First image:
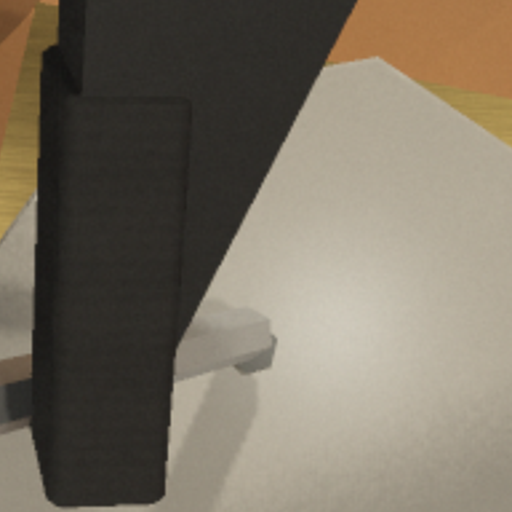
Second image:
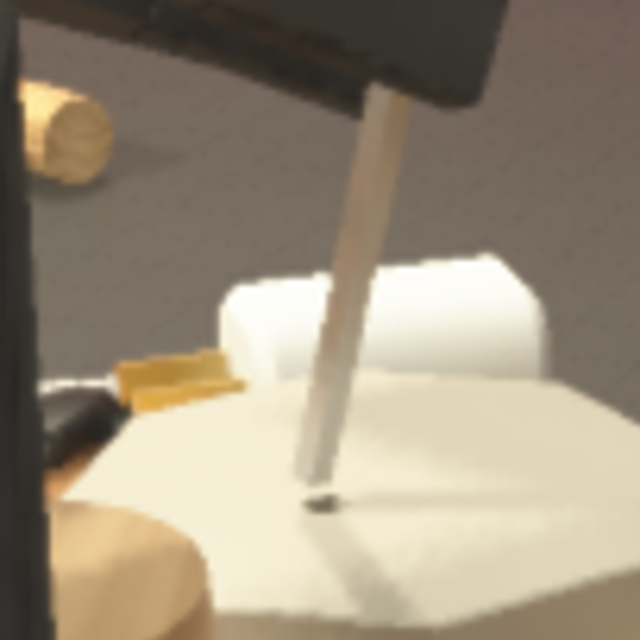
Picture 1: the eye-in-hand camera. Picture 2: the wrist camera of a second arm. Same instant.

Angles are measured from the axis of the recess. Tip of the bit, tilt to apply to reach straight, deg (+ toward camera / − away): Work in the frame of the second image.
15.5°

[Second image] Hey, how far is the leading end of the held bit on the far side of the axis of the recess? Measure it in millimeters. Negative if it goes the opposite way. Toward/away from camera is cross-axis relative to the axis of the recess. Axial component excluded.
-0.3

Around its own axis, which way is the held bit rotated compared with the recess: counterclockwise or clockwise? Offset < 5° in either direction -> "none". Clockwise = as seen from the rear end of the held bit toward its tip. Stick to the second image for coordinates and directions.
Counterclockwise

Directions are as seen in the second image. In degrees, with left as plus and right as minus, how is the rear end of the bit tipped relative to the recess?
-11.2°

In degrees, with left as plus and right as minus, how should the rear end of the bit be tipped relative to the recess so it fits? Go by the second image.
+11.2°

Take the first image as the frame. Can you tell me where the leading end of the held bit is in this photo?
(250, 332)

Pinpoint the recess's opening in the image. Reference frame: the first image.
(249, 347)

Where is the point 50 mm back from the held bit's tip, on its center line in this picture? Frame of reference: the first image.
(28, 390)

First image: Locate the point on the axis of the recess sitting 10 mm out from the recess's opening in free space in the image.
(244, 348)

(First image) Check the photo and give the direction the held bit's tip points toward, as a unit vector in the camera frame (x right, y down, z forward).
[0.51, -0.10, 0.86]

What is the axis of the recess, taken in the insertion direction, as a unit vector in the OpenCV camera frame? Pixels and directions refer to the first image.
[0.21, -0.01, 0.98]

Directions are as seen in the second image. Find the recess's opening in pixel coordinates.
(326, 504)

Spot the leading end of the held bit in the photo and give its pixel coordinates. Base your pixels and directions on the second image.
(312, 475)

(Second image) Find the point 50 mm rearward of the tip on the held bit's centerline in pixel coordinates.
(383, 132)

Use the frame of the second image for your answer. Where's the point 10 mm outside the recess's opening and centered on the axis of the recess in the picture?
(323, 430)

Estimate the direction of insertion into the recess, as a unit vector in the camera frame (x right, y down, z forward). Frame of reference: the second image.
[0.01, 0.92, 0.39]

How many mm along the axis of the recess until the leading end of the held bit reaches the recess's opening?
4.2 mm

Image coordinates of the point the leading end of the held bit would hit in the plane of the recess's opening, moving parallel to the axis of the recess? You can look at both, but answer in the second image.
(313, 506)

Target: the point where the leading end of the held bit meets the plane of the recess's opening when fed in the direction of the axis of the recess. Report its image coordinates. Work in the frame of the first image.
(252, 332)

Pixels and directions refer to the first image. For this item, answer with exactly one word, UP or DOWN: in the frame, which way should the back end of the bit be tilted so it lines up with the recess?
UP

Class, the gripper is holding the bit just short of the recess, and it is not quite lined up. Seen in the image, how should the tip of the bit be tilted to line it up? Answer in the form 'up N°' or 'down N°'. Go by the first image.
down 5.3°
